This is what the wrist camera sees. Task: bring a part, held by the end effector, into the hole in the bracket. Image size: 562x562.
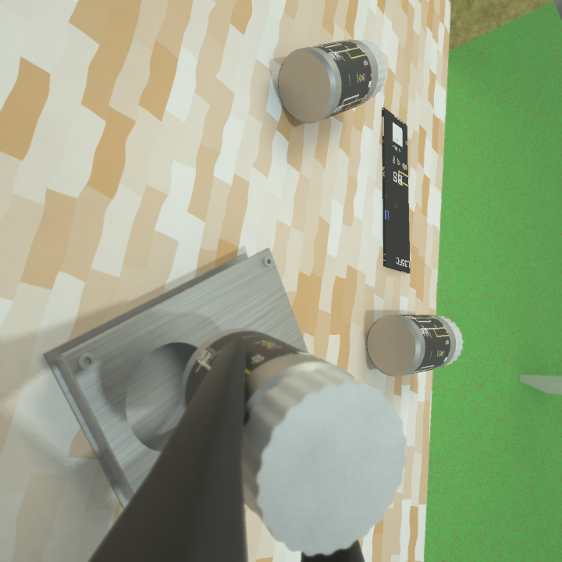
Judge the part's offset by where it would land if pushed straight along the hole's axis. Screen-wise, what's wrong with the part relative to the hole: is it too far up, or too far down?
It's too far up on the screen.
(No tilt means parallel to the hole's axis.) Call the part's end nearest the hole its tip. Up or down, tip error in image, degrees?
Up 14°
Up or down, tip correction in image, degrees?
Down 14°
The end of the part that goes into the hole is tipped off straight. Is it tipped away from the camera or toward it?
away
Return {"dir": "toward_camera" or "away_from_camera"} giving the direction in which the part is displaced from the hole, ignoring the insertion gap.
{"dir": "away_from_camera"}
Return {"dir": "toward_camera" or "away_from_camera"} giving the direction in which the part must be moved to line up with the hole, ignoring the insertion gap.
{"dir": "toward_camera"}
